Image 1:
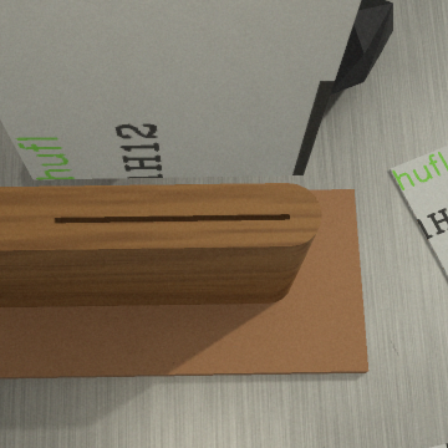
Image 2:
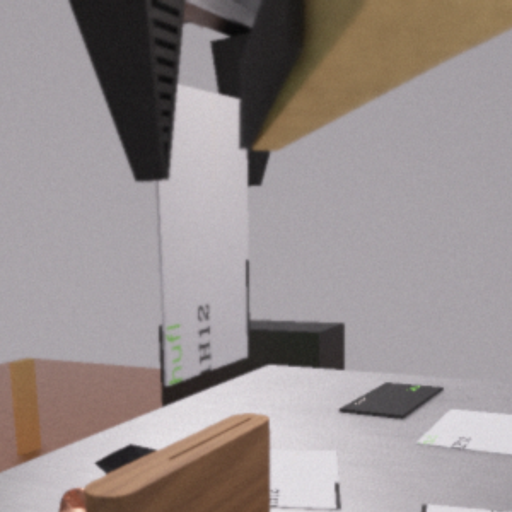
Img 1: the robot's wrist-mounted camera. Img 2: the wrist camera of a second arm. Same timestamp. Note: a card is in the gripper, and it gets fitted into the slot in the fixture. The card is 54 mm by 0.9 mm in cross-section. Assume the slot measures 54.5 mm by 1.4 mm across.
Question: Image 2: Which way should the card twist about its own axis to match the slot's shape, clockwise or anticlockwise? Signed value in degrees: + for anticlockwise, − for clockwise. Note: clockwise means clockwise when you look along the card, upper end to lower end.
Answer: 0.0

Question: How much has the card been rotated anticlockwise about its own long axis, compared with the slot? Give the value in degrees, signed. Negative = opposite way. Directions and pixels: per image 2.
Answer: 0.0

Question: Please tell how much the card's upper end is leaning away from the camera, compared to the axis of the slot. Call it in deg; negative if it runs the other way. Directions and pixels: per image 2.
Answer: -0.3
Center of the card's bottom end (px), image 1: (168, 175)
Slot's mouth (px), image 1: (172, 218)
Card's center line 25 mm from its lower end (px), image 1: (161, 111)
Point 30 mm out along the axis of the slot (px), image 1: (167, 160)
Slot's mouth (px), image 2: (213, 437)
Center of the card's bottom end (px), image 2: (211, 369)
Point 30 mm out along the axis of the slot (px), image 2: (211, 349)
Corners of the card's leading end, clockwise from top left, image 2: (167, 385), (246, 356), (248, 356), (170, 385)
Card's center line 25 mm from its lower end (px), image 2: (209, 293)
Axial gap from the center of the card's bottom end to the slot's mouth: 23.1 mm
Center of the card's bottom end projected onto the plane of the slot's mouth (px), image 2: (213, 437)
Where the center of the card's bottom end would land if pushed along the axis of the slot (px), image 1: (172, 218)
